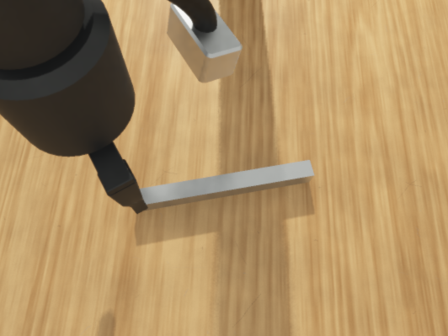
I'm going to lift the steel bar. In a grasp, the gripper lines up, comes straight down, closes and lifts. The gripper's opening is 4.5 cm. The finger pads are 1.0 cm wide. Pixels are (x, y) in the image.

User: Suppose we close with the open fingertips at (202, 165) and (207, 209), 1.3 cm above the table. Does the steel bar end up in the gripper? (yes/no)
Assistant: yes
